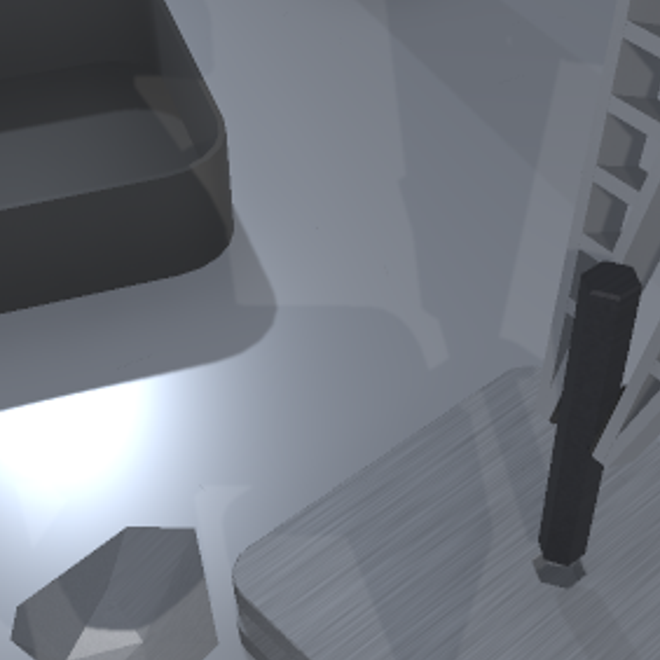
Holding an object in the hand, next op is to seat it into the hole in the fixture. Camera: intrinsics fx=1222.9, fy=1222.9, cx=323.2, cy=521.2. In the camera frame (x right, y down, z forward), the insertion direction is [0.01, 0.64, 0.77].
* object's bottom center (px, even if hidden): (561, 548)
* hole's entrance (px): (559, 566)
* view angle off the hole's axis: 39°
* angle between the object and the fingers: 26°
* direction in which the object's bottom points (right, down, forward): [0.04, 0.62, 0.79]
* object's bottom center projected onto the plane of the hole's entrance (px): (556, 568)
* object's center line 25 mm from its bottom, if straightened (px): (575, 485)

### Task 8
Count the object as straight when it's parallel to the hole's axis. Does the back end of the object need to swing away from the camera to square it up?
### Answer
Yes

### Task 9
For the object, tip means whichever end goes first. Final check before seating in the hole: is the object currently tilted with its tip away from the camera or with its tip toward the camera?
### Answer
It is tilted with its tip 2° away from the camera.

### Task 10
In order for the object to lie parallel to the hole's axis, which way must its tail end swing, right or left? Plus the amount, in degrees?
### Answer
1° right

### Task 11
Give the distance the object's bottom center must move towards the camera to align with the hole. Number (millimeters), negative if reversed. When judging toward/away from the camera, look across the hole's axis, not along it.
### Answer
-0.9
